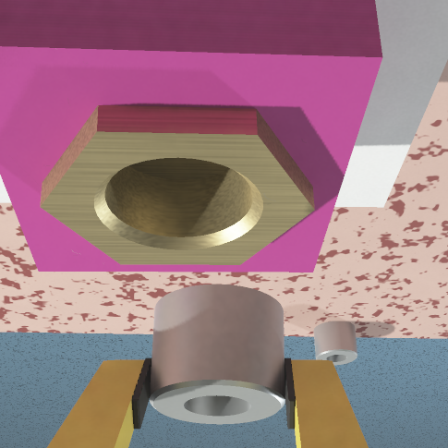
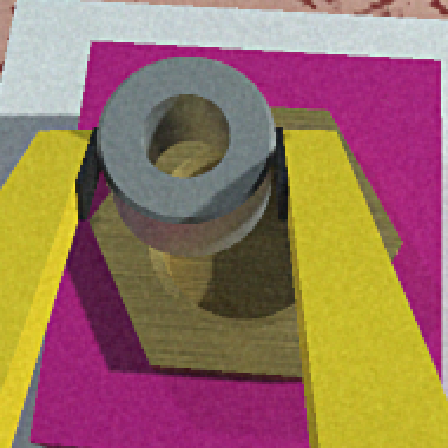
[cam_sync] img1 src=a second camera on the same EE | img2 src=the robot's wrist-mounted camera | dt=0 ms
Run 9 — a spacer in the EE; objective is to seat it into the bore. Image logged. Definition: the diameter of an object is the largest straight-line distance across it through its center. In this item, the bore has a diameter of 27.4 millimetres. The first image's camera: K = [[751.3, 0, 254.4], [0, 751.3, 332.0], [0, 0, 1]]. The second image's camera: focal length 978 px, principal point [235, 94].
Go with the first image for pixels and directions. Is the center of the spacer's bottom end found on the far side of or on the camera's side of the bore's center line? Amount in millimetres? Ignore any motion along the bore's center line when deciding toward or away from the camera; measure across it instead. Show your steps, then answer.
The first image: leading end at [219, 313], bore at [179, 208]
The second image: leading end at [191, 178], bore at [244, 231]
Let g be the gap along the axis, d the offset away from the first image's camera, and s the offset to the right in the first image
s ≈ 7.0 mm
In the first image it looks 18.3 mm out along the axis: 0.84 g + 0.54 d - 0.02 s = 18.3
In the second image it looks 8.4 mm out along the axis: 0.27 g + 0.95 d + 0.16 s = 8.4
Solving: g = 20.8 mm, d = 1.7 mm
So: 1.7 mm to the far side
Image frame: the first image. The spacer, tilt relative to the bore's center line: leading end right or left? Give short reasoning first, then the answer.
Leading end at [219, 313]
10 mm back along its center line: [218, 365]
If it were straight, that would be at [220, 365]
The difference has a component of 2.2 px left
At about 5.8 px/mm, that's 2.2 / 5.8 = 0.4 mm
Its tail end leans asin(0.4 / 10) = 2° that way, so its leading end points right
So: Right
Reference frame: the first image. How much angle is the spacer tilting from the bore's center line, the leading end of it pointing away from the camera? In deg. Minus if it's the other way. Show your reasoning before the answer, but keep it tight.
If it were straight, the spacer would be seen about 65° from end-on
It's seen about 65° from end-on
Its tail end leans 65 - 65 = 0°
So: 0
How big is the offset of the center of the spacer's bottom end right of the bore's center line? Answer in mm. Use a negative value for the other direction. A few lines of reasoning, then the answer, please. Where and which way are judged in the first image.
Leading end at [219, 313], bore at [179, 208]
Gap along the axis ≈ 20.6 mm
Pushed straight in, it lands at [217, 213]
Its miss has a component of 37.6 px right
Scale that way ≈ 5.36 px/mm
Offset = 37.6 / 5.36 = 7.0 mm
So: 7.0
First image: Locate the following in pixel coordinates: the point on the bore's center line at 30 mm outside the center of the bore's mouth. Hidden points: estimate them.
[179, 359]
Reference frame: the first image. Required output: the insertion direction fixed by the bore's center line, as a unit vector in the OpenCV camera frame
[-0.04, -0.92, 0.39]
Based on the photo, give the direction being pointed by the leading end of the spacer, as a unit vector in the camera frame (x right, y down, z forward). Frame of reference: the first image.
[0.00, -0.92, 0.40]
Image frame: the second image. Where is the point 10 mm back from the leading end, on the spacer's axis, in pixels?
[188, 154]
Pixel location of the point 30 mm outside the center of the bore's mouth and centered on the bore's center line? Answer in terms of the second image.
[237, 171]
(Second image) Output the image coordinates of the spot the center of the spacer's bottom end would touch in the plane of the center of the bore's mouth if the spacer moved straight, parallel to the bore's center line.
[201, 218]
